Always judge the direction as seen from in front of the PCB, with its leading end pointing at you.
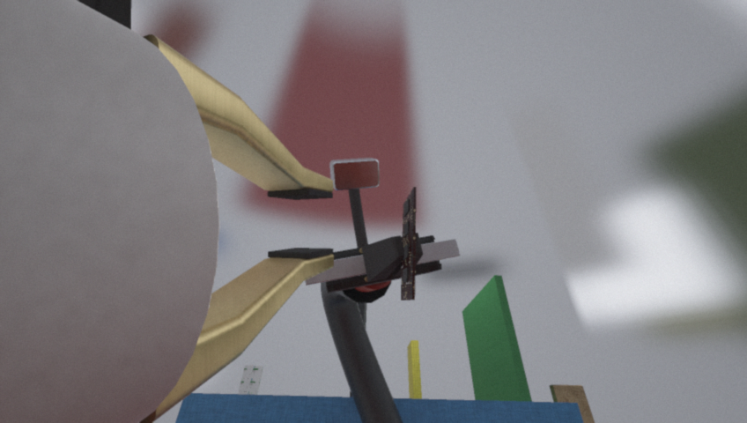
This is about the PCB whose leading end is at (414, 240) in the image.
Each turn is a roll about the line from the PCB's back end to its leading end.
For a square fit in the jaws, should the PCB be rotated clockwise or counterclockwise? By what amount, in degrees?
counterclockwise, 14 degrees
